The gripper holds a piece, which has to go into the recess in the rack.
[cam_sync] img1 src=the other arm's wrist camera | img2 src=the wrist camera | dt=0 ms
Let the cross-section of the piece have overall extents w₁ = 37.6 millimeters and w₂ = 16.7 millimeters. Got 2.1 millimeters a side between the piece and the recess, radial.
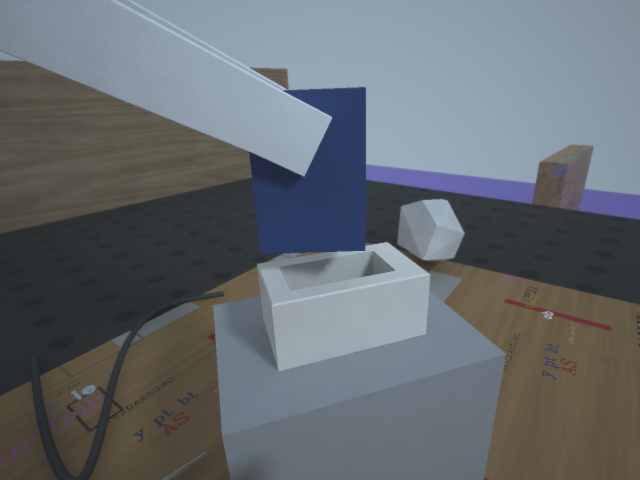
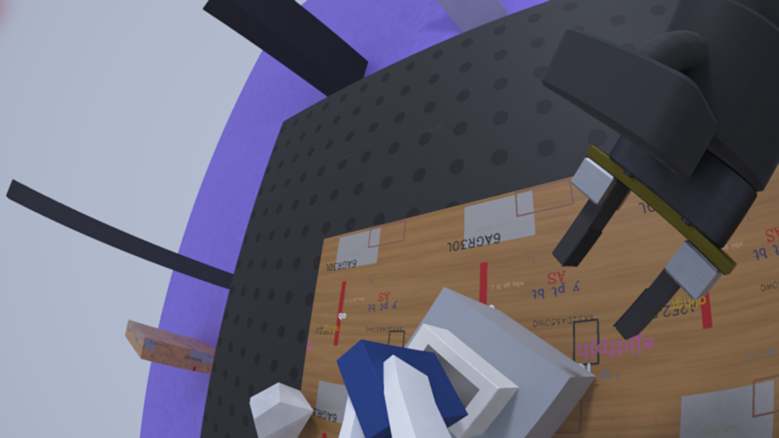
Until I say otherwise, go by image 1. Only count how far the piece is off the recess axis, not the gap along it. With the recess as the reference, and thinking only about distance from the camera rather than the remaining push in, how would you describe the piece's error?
Closer to the camera than the target

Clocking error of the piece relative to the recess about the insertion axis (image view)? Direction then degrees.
CW 18 deg

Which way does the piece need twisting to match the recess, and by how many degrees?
Counterclockwise, 18°

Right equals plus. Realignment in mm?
8.1 mm
